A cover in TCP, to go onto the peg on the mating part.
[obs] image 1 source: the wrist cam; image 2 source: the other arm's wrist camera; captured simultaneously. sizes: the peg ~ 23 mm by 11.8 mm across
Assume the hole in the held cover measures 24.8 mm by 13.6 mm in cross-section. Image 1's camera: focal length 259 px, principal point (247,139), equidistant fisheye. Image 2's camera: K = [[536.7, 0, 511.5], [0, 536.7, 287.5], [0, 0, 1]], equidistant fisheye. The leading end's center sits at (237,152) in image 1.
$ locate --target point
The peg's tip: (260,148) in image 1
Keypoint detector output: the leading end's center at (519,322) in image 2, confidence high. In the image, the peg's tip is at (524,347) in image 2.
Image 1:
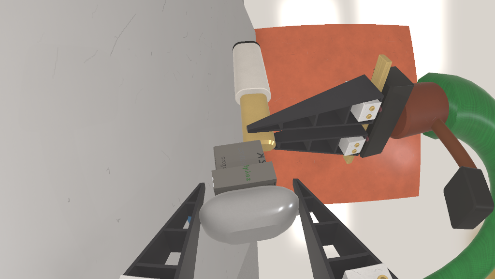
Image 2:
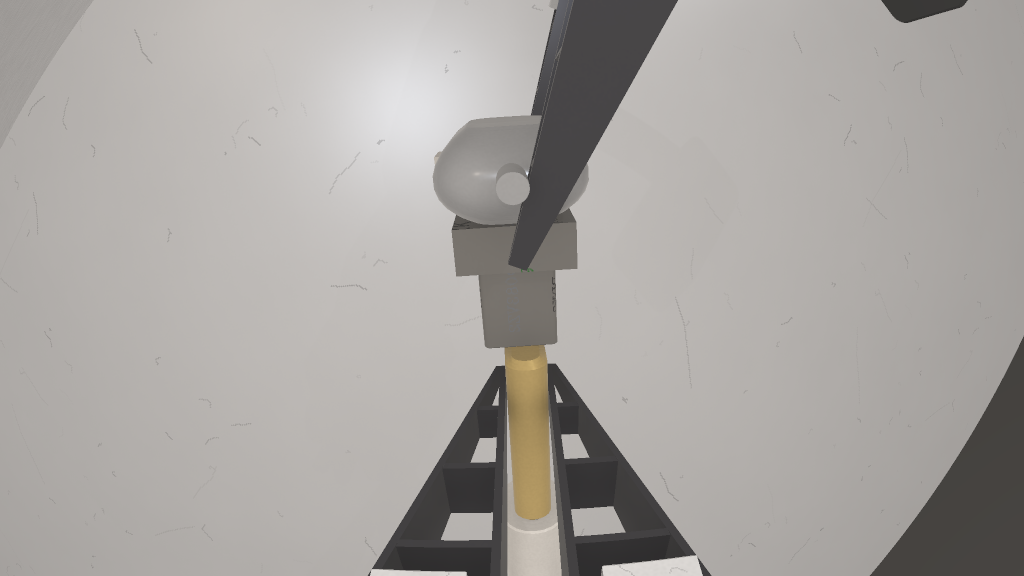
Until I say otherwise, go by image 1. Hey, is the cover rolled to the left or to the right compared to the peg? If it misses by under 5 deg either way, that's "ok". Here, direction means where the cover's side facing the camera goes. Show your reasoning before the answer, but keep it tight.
Across its leading end, its midline runs from (214,156) to (260,149)
Matched to the peg, that would run from (214,156) to (260,149)
So it's rolled about 0°
=> ok
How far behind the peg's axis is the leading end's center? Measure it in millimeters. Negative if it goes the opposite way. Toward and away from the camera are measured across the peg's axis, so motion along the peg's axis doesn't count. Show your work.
Image 1: leading end at (237,152), peg at (260,148)
Image 2: leading end at (519,322), peg at (524,347)
Let g be the gap along the axis, d the offset away from image 1's camera, and s the offset to the right in image 1
s ≈ -15.8 mm
In image 1 it looks 1.1 mm out along the axis: 0.76 g + 0.65 d + 0.04 s = 1.1
In image 2 it looks -1.4 mm across the axis (right is positive): -1.0 d + 0.06 s = -1.4
Solving: g = 1.9 mm, d = 0.5 mm
=> 0.5
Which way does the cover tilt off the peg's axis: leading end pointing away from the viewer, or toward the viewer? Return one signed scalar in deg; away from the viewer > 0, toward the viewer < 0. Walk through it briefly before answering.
If it were straight, the cover would be seen about 50° from end-on
It's seen about 51° from end-on
Its tail end leans 51 - 50 = 1° away from the viewer, so its leading end points toward the viewer
=> -1
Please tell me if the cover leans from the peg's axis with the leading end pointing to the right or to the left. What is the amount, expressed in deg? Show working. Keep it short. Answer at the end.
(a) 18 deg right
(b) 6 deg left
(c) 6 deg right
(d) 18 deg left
Leading end at (237,152)
50 mm back along its center line: (250,217)
If it were straight, that would be at (241,218)
The difference has a component of 8.6 px to the right
At about 1.71 px/mm, that's 8.6 / 1.71 = 5.0 mm
Its tail end leans asin(5.0 / 50) = 6° that way, so its leading end points to the left
=> b
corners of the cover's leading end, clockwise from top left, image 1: (212,146), (260,139), (260,158), (216,165)
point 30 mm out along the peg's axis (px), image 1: (264,184)
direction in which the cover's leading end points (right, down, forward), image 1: [-0.17, -0.73, 0.66]
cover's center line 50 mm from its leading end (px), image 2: (509,161)
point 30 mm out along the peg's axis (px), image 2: (519,243)
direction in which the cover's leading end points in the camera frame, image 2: [0.06, 0.92, 0.38]
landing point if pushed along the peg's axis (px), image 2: (519,327)
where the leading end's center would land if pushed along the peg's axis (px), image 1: (237,150)
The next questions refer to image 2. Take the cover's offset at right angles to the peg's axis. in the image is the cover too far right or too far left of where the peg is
too far left
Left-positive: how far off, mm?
1.3 mm
